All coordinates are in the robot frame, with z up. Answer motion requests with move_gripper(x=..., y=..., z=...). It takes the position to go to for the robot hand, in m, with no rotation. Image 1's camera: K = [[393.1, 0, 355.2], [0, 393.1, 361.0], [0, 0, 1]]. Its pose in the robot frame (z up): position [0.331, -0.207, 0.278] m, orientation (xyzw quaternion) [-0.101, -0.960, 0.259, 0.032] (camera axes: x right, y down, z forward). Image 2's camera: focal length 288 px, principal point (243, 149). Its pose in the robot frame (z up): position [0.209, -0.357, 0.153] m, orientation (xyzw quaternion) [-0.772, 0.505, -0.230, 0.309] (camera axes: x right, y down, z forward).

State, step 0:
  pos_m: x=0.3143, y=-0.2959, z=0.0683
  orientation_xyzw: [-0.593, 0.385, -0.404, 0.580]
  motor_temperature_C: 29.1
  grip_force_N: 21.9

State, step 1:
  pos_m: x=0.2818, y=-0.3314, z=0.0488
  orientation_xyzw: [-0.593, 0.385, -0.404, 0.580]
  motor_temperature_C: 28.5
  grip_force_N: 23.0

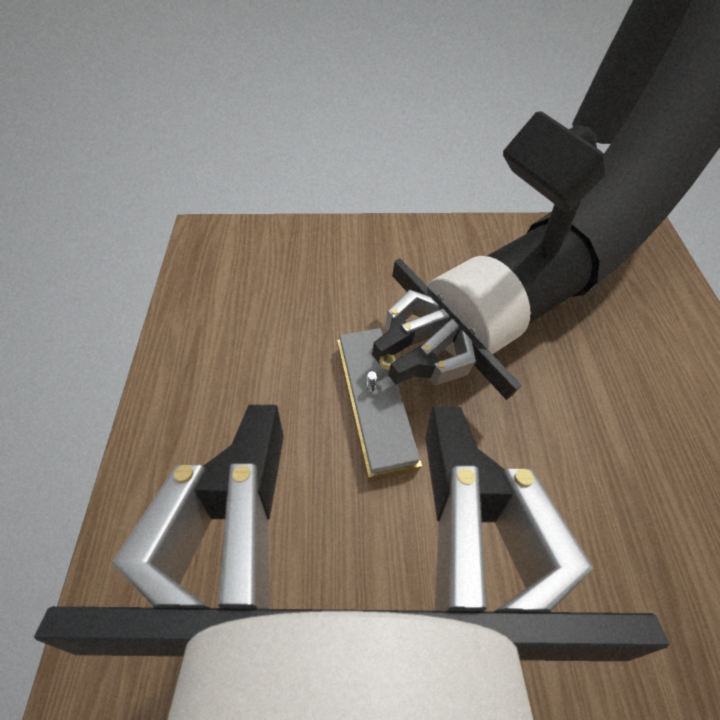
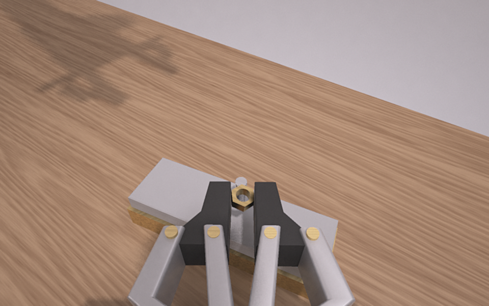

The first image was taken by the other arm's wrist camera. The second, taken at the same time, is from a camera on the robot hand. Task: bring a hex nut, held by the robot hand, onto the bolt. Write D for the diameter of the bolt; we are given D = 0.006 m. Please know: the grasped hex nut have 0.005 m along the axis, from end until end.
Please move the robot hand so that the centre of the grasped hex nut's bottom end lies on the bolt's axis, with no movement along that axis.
move_gripper(x=0.2935, y=-0.3262, z=0.0488)

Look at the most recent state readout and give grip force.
23.0 N

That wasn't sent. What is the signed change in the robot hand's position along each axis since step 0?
x=-0.0325, y=-0.0355, z=-0.0195
